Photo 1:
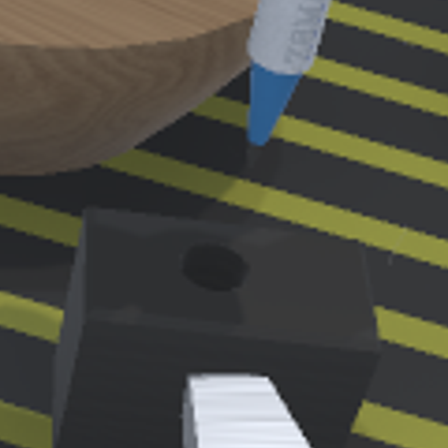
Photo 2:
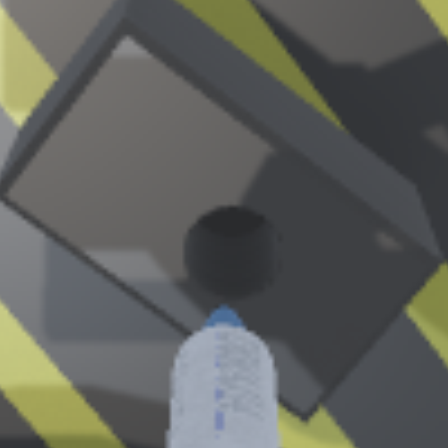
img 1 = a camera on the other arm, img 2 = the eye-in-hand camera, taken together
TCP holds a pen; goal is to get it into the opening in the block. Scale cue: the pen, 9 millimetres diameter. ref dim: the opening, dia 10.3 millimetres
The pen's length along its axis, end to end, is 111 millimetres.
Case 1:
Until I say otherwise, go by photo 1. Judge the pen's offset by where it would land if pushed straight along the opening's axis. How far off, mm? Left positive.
-1.0 mm

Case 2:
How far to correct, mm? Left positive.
1.0 mm
